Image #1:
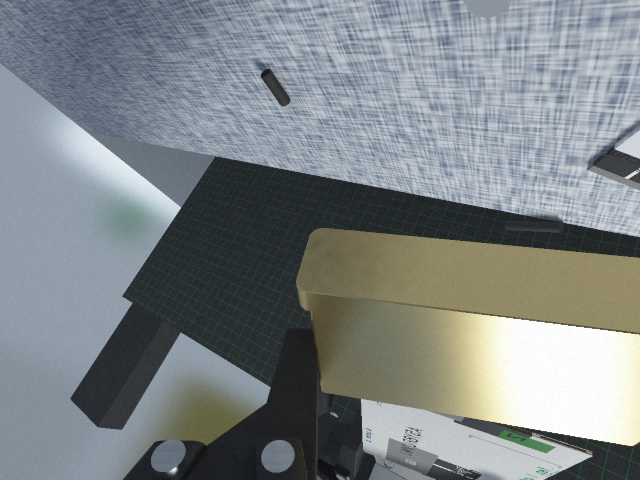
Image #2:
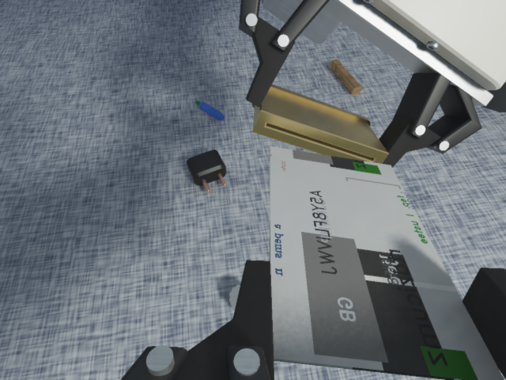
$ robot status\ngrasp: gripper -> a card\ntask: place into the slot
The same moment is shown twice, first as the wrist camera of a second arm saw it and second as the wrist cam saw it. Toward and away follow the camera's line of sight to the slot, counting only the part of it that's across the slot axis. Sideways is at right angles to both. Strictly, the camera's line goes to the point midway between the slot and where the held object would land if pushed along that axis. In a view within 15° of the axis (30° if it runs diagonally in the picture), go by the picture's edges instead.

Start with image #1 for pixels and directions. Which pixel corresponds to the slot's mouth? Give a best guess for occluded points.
(465,392)
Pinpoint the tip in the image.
(467,412)
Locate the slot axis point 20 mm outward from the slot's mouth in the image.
(449,424)
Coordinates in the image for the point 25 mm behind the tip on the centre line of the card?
(450,437)
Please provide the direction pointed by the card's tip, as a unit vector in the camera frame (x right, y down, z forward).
[-0.09, -0.64, -0.76]
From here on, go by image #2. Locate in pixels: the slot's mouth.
(321,143)
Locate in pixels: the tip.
(330,156)
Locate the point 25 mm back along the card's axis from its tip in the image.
(341,193)
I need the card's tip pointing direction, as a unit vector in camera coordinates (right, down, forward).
[0.04, -0.64, 0.77]
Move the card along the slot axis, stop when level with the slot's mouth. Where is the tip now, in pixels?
(326,145)
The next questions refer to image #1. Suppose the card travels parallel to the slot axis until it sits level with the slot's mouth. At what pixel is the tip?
(477,394)
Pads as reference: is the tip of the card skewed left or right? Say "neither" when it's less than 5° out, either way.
neither
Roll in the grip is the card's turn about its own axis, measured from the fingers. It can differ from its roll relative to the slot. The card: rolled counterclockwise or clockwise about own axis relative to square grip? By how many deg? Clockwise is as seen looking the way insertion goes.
clockwise, 7.9°
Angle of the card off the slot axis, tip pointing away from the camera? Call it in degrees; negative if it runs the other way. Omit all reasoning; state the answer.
-4.4
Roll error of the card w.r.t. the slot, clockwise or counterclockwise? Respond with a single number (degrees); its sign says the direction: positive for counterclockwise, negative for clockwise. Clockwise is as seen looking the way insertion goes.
9.4
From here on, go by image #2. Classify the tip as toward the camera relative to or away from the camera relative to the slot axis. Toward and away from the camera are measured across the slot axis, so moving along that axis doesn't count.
away
